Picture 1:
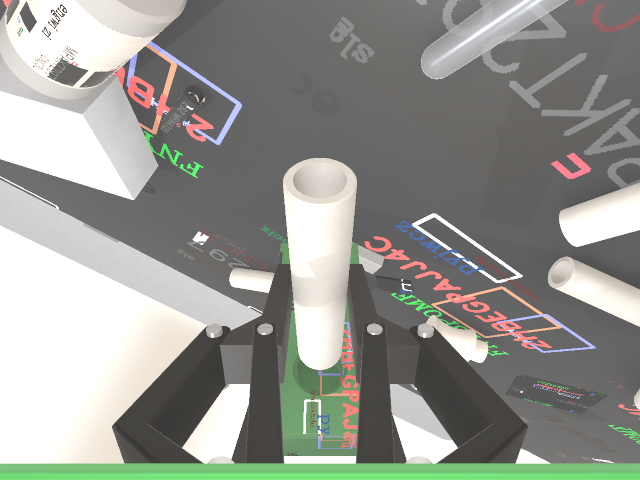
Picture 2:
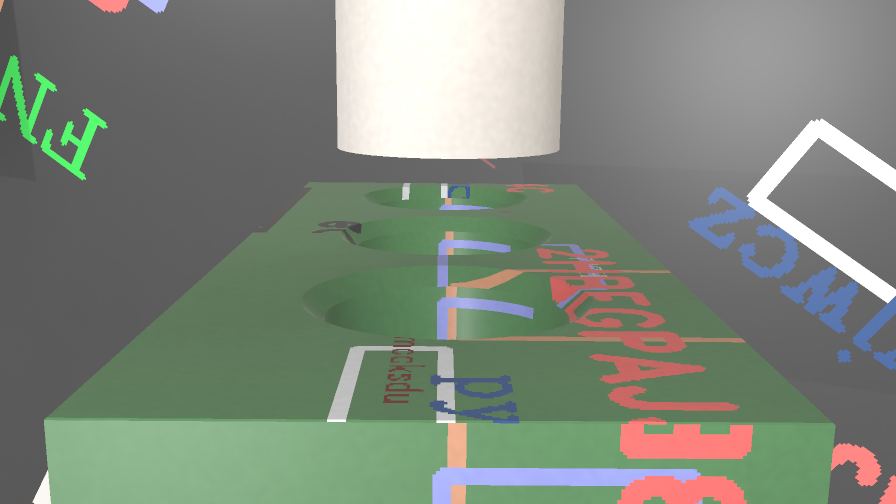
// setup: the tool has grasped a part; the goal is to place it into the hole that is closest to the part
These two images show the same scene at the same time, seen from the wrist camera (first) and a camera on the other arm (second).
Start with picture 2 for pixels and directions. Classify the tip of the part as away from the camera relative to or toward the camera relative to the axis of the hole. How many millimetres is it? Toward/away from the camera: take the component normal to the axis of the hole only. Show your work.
Picture 2: tip at (448, 147), hole at (447, 296)
Picture 1: tip at (319, 348), hole at (319, 368)
Let g be the gap along the axis, d the offset away from picture 2's camera, and s the offset to the right in picture 2
s ≈ 0.0 mm
In picture 2 it looks 15.0 mm out along the axis: 0.97 g + 0.25 d = 15.0
In picture 1 it looks 9.5 mm out along the axis: 0.4 g + 0.92 d - 0.01 s = 9.5
Solving: g = 14.4 mm, d = 4.1 mm
So: away, 4.1 mm
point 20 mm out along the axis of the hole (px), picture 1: (319, 351)
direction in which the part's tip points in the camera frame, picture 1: [0.00, 0.66, 0.75]
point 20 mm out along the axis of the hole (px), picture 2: (448, 91)
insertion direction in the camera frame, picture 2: [-0.01, 0.98, 0.20]
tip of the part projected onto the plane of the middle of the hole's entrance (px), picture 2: (447, 286)
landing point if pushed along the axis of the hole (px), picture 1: (319, 361)
